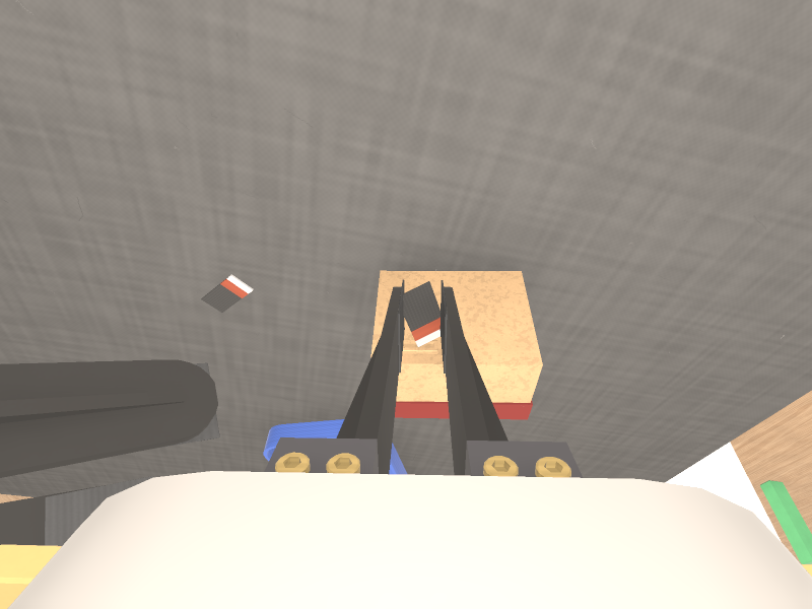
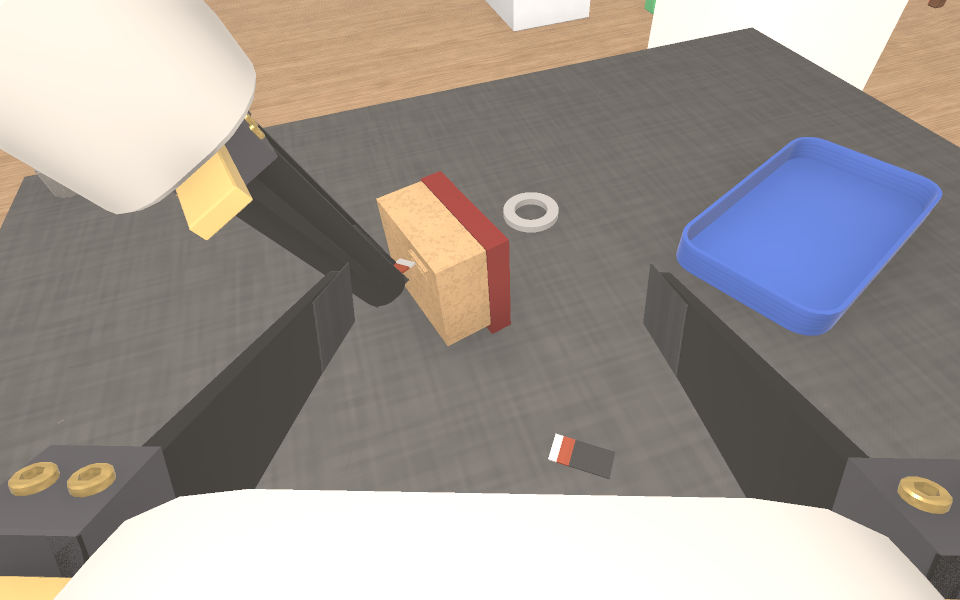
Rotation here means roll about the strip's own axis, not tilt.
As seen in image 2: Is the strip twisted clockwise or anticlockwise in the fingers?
Anticlockwise
